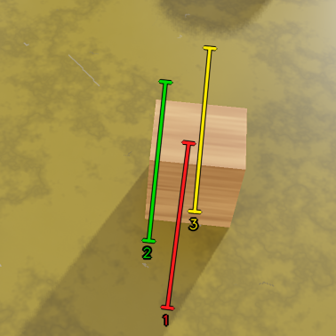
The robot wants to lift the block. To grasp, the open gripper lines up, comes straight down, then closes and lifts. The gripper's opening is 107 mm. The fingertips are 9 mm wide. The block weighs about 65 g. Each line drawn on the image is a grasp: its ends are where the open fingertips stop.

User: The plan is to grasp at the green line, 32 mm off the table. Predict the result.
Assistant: It's held firmly, and lifts cleanly.
